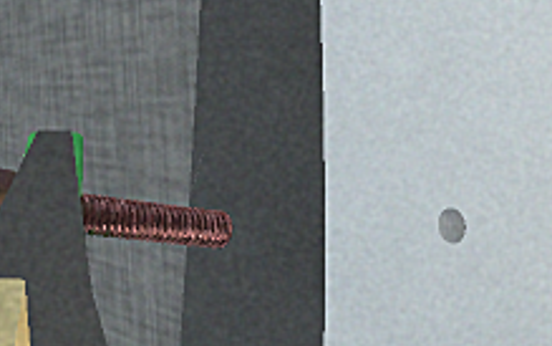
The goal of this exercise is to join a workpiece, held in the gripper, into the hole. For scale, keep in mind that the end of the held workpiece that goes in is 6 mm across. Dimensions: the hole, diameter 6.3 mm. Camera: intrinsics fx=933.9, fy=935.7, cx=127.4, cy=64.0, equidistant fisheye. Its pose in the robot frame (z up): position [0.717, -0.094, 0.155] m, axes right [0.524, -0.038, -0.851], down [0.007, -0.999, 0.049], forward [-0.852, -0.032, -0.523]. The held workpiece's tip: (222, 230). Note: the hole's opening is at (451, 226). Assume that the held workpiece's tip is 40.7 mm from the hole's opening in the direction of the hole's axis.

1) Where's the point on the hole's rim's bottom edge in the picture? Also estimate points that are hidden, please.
(455, 243)
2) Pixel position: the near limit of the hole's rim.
(465, 223)
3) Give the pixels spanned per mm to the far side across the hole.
4.3
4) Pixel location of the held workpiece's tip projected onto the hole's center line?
(276, 270)
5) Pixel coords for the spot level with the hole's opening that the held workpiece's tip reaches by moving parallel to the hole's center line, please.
(397, 194)
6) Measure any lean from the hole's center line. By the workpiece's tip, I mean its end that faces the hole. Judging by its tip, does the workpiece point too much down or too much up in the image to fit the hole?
down
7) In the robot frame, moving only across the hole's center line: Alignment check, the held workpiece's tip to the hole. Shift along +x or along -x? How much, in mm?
13 mm +x
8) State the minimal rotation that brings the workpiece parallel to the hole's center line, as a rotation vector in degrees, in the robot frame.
[14, 1, 0]
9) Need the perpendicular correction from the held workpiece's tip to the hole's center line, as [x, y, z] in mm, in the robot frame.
[12.9, -4.1, 0.0]
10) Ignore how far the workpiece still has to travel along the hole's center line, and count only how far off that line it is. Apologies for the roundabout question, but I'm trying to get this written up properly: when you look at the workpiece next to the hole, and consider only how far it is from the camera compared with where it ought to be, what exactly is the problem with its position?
It's too far from the camera
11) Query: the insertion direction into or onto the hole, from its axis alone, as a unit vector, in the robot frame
[0.00, 0.00, -1.00]
